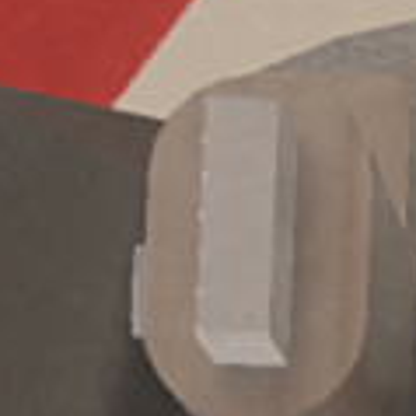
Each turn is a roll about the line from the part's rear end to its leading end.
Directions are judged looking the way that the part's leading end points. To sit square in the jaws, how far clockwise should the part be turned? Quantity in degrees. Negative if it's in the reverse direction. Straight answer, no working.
-11

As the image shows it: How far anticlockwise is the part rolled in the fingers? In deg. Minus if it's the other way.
11

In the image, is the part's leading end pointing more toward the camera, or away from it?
Toward

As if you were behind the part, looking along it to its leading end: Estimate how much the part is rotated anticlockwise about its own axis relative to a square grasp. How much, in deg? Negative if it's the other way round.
-11
